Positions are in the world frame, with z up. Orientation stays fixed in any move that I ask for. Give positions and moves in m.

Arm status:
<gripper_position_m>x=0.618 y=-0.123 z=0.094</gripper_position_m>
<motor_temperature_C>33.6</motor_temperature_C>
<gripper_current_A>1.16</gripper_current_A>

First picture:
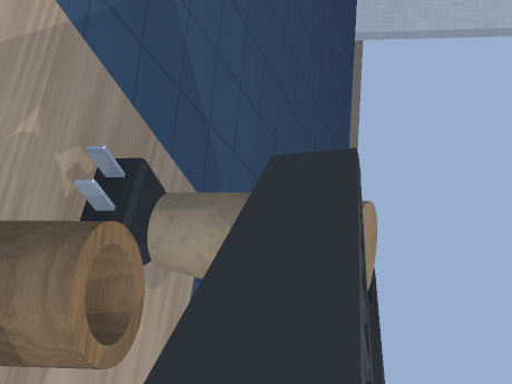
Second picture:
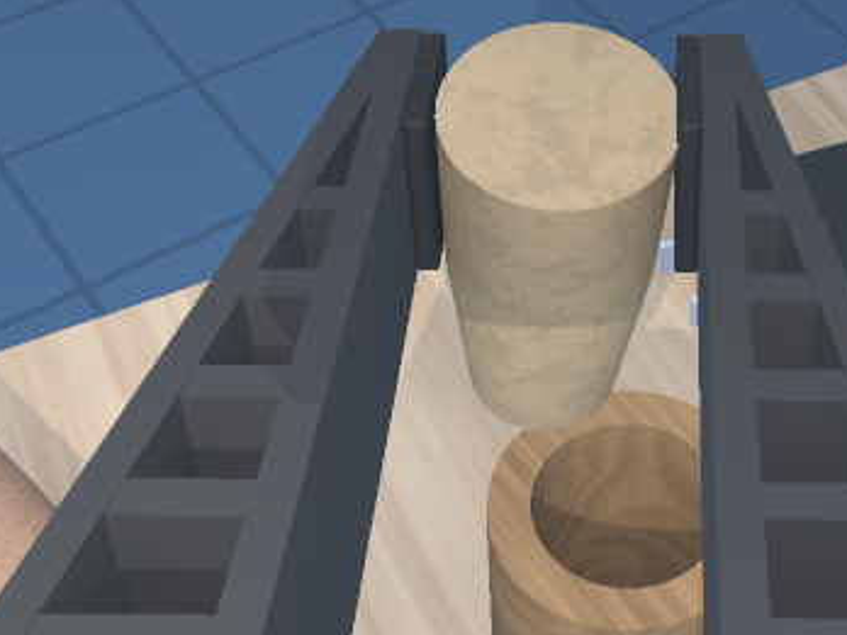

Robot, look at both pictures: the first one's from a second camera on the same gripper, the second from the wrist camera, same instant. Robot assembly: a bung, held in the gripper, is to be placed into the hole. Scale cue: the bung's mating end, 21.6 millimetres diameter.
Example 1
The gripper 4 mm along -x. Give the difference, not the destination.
x=-0.004 y=0.000 z=0.000
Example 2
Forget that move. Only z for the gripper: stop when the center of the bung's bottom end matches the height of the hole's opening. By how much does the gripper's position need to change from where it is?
x=0.000 y=0.000 z=-0.012
